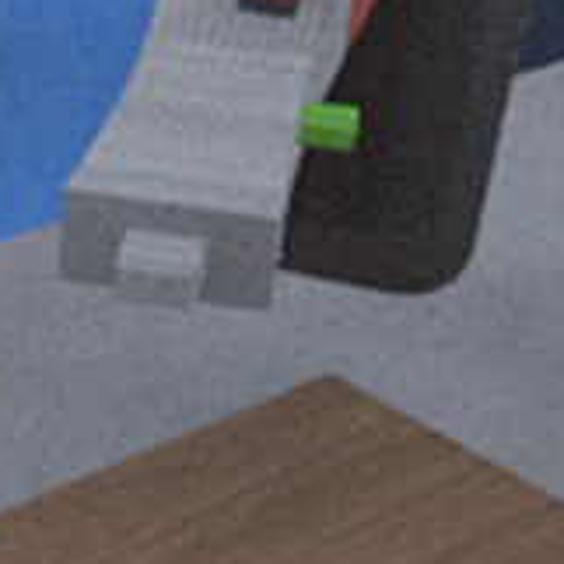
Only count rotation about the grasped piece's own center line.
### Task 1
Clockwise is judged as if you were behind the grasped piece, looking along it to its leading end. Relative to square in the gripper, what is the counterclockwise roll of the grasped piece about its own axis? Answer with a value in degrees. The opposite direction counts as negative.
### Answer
-4
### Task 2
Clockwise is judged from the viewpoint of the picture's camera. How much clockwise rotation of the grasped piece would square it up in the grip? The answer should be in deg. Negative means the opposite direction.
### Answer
4
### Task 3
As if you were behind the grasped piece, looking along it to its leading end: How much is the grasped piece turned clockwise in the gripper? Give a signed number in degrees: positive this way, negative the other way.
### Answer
4
